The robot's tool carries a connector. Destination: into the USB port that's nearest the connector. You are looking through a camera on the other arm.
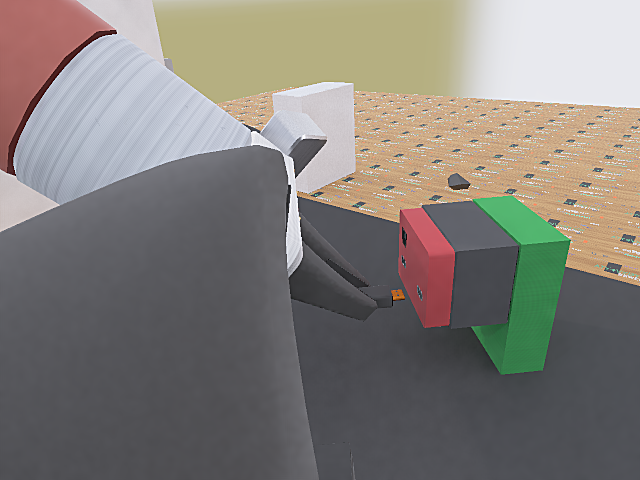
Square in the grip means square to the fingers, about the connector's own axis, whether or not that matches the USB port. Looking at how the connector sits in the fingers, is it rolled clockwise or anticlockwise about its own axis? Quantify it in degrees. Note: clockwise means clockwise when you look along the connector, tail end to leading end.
Can't tell exactly from this view: somewhere between 10° clockwise and 21° anticlockwise. I'd look again from closer, or from another side.

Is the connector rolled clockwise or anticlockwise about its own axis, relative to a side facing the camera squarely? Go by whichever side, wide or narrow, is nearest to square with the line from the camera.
Clockwise

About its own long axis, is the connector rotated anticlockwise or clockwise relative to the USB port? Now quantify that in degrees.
Can't tell exactly from this view: somewhere between 9° clockwise and 22° anticlockwise. I'd look again from closer, or from another side.

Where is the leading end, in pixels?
(403, 294)

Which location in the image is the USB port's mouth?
(419, 292)

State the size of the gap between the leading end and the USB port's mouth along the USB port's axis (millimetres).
9.3 mm

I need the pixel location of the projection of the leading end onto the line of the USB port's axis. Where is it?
(403, 294)

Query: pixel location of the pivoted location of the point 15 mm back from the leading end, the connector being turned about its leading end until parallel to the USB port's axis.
(376, 297)
